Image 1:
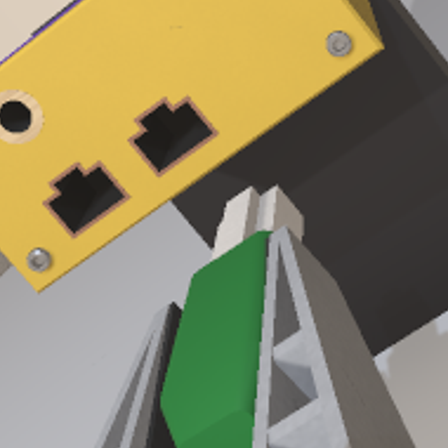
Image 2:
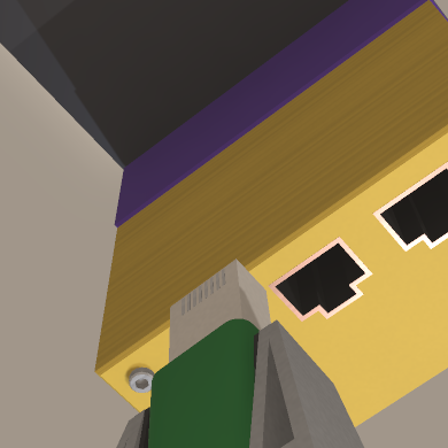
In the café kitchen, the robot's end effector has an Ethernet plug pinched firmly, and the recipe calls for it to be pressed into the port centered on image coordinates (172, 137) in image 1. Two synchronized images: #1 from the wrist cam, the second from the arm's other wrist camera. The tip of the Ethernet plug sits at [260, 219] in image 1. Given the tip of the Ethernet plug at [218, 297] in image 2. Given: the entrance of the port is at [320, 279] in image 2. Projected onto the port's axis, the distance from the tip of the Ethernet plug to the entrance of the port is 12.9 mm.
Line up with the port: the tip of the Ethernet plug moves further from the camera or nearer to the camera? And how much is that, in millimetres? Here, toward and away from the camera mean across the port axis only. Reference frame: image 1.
3.3 mm nearer
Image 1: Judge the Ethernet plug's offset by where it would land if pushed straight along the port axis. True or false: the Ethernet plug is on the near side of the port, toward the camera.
False
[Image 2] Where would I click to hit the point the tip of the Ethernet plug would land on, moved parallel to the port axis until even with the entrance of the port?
[216, 242]
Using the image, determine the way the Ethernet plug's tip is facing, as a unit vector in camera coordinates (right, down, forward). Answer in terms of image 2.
[-0.07, -0.29, 0.96]
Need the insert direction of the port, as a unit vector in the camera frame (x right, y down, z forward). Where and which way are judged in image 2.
[-0.05, -0.32, 0.95]
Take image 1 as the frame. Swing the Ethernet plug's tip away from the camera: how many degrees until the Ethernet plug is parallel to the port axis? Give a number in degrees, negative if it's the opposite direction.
2.2
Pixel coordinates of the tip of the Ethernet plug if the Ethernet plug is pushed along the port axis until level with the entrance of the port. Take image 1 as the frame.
[265, 179]
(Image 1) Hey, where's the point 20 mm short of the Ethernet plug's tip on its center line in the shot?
[249, 306]
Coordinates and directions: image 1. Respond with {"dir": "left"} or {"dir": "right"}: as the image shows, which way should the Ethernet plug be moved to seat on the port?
{"dir": "left"}
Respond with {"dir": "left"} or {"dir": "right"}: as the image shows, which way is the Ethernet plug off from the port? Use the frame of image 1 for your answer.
{"dir": "right"}
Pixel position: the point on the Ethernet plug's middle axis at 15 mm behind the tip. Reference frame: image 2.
[222, 374]
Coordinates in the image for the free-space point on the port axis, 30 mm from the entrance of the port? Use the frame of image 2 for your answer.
[354, 434]
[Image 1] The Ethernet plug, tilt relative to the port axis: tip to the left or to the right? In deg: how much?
0.3° right
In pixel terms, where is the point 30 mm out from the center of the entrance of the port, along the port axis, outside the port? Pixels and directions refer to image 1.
[133, 232]
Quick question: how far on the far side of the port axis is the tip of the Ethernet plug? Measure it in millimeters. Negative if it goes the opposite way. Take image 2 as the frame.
-9.3
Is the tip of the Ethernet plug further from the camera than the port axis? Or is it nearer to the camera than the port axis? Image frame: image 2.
Nearer
